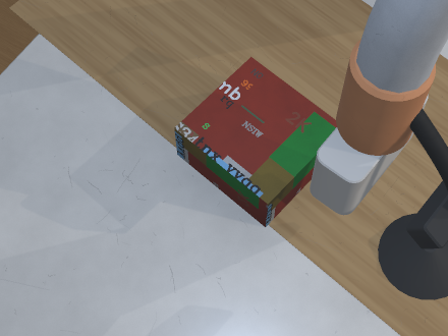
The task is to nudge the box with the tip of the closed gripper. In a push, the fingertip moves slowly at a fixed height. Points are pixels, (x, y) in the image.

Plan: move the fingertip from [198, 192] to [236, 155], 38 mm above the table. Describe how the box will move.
It slides along with almost no turn.
